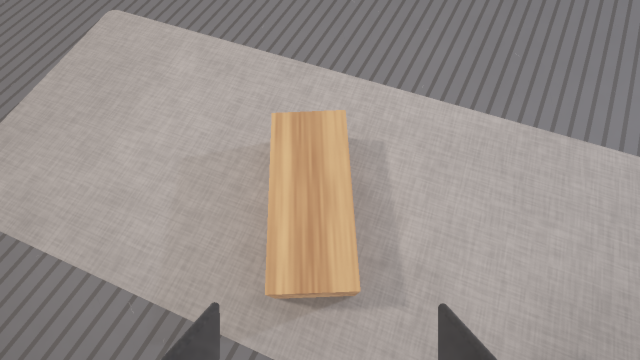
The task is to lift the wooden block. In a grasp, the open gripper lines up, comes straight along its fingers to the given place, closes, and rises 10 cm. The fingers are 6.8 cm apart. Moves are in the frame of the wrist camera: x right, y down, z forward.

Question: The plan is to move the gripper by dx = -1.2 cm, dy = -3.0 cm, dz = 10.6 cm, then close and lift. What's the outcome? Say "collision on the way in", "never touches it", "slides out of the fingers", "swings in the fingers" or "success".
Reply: never touches it

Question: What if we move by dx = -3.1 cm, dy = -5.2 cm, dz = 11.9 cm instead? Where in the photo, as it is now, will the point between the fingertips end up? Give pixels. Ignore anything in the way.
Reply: (278, 174)

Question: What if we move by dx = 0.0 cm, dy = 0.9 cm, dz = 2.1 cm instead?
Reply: (326, 327)

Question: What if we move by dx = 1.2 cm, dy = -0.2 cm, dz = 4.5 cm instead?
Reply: (350, 279)

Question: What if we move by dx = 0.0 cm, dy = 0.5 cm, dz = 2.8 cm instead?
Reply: (326, 310)
